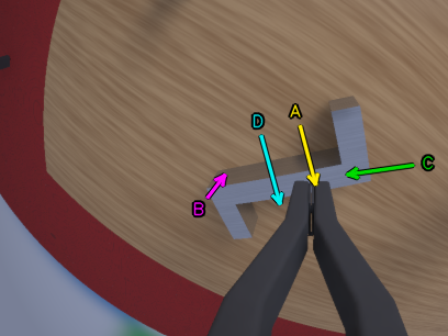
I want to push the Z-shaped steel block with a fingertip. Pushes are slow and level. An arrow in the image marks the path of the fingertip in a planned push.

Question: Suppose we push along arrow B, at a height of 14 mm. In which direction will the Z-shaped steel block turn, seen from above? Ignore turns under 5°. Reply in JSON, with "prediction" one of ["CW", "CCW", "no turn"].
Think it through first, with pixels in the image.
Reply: The push goes from (207, 197) to (224, 175).
In the image, it goes mostly up.
The center of mass is at (286, 176).
The push's line passes left of the center of mass.
Pushing up, left of the center of mass, turns it clockwise.
Answer: {"prediction": "CW"}
